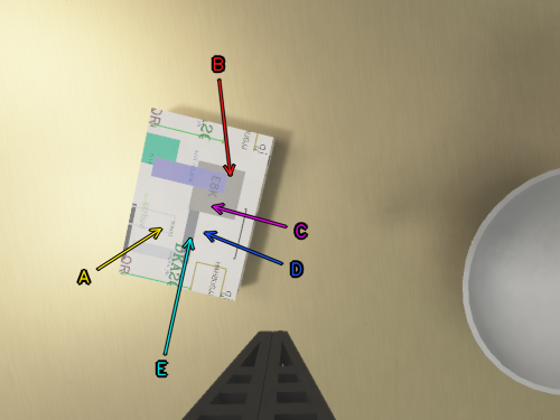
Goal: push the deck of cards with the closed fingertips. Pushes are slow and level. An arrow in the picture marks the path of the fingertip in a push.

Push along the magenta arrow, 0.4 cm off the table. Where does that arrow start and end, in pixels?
From (285, 226) to (213, 206)

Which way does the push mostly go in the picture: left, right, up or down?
left

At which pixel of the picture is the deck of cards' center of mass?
(199, 203)

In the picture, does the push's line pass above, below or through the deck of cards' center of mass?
Through it

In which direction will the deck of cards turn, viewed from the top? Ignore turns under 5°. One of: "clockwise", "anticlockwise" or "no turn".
no turn
